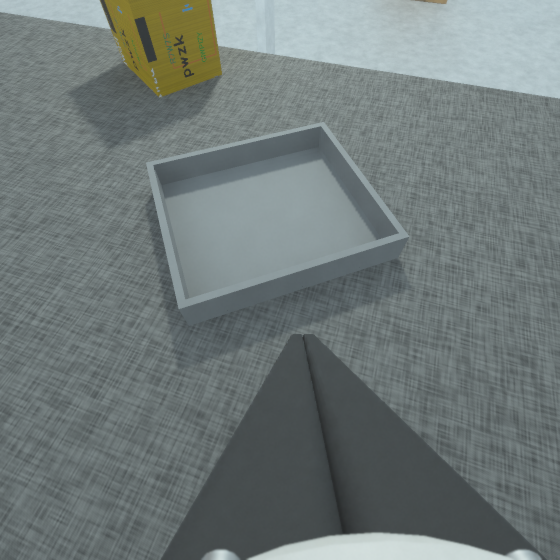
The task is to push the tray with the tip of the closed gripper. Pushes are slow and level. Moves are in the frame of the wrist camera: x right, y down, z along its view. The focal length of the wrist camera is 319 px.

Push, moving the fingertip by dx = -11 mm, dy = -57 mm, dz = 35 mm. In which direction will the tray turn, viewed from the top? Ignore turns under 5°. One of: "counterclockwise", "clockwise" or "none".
none
